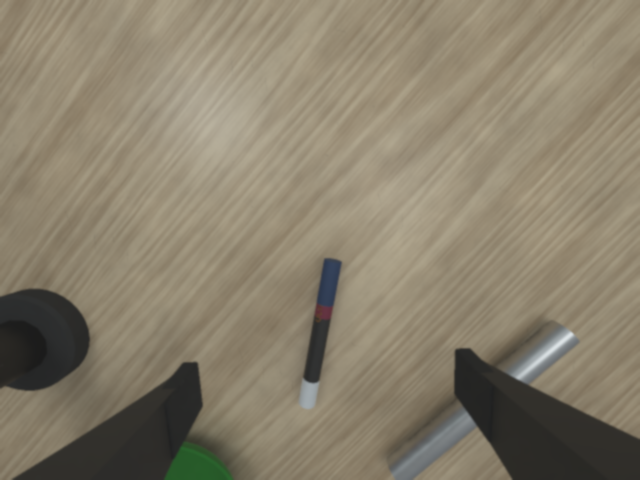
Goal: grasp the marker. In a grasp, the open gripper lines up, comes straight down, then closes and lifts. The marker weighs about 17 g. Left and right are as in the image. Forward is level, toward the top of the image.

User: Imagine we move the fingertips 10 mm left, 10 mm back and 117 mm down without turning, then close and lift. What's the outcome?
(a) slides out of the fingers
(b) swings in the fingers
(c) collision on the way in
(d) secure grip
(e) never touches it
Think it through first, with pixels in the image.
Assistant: Open fingertips: (246, 304) and (374, 298)
Their height above the table: 30 mm
Way in: clear.
Between the pads: nothing. They close 14 mm short of it.
Answer: e

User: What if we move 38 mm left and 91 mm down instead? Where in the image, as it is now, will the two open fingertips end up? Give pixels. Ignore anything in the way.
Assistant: (197, 304) and (342, 297)

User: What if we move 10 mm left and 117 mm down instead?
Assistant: (245, 292) and (373, 286)

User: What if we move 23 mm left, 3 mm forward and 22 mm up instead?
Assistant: (107, 418) and (418, 402)

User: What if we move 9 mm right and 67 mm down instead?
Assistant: (256, 318) and (419, 309)
